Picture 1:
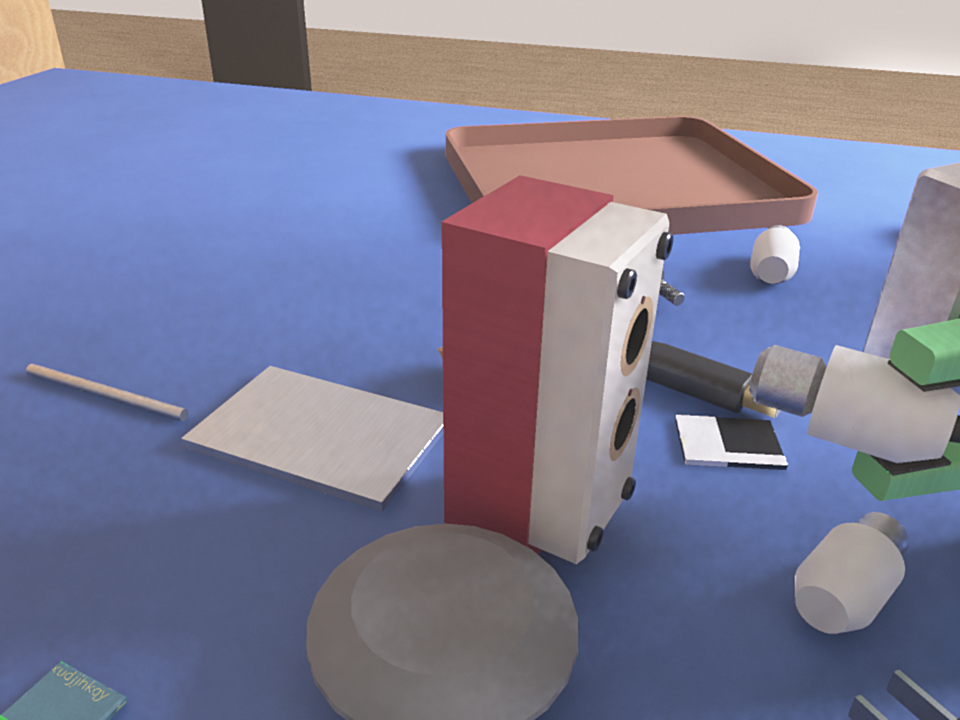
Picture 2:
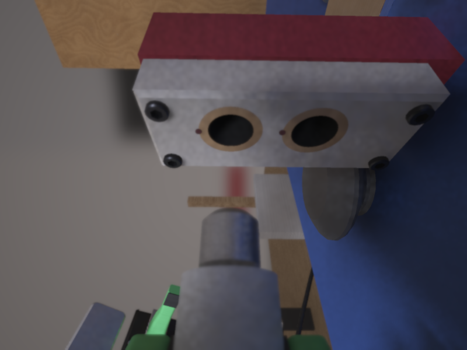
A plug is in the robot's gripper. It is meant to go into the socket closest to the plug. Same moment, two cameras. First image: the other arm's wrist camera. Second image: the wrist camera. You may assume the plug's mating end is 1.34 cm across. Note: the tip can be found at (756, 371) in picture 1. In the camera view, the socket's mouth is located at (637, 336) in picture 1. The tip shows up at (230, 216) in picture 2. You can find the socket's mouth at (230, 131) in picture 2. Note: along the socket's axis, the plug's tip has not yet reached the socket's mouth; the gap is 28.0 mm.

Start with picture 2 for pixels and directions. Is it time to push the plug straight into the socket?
Yes. It's lined up and straight, so slide it straight in.
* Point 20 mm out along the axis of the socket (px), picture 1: (720, 360)
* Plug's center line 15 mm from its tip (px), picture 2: (229, 282)
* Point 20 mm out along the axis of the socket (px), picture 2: (230, 187)
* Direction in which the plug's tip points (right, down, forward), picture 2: [0.00, -0.84, 0.55]
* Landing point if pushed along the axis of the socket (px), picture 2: (231, 131)
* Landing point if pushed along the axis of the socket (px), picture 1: (637, 337)
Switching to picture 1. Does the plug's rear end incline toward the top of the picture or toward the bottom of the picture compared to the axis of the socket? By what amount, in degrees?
0.0°
